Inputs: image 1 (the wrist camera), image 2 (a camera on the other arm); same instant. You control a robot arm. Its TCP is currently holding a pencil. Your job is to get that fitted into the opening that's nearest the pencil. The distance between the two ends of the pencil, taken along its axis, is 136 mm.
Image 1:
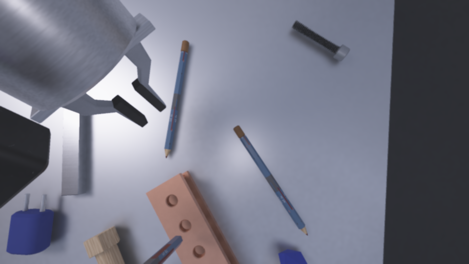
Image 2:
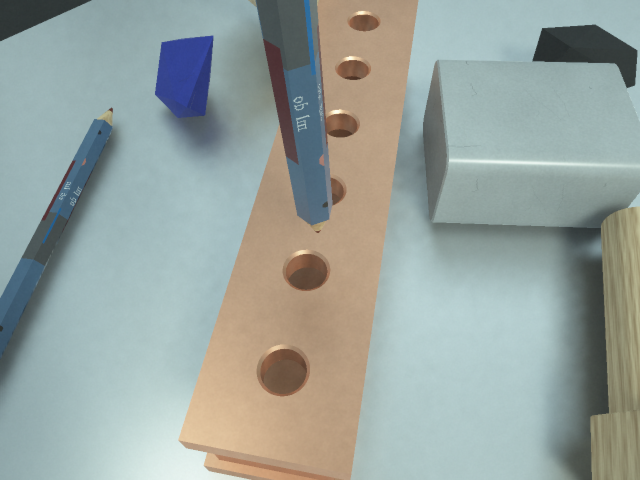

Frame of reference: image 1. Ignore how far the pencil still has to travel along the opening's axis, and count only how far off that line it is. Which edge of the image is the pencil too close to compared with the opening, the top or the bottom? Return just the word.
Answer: bottom
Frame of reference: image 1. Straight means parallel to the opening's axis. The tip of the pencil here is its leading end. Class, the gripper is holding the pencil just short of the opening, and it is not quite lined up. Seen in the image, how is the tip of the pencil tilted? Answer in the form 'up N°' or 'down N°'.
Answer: down 6°
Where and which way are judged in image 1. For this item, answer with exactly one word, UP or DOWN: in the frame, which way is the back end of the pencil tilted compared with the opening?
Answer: UP
